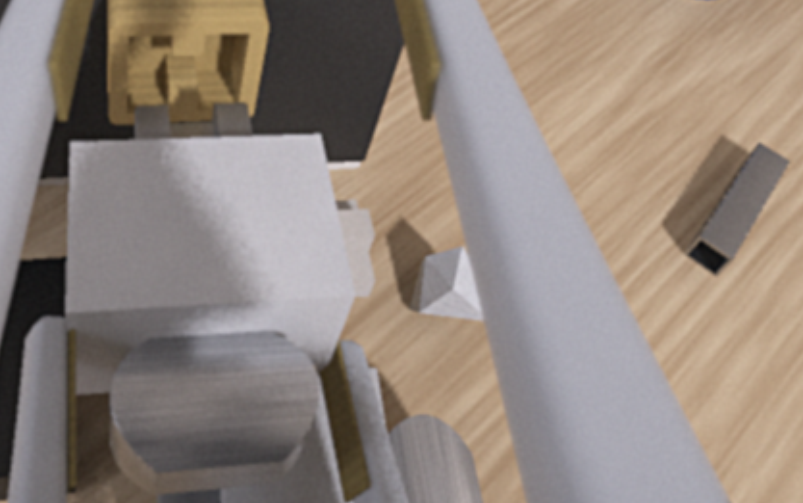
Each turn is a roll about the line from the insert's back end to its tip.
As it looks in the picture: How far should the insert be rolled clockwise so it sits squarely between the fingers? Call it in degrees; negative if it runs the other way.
19

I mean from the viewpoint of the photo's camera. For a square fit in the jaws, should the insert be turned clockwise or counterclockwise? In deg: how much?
19° clockwise

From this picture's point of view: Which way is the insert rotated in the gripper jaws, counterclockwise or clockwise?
Counterclockwise

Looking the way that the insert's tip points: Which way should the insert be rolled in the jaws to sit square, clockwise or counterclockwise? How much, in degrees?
19° clockwise

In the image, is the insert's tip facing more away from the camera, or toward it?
Away
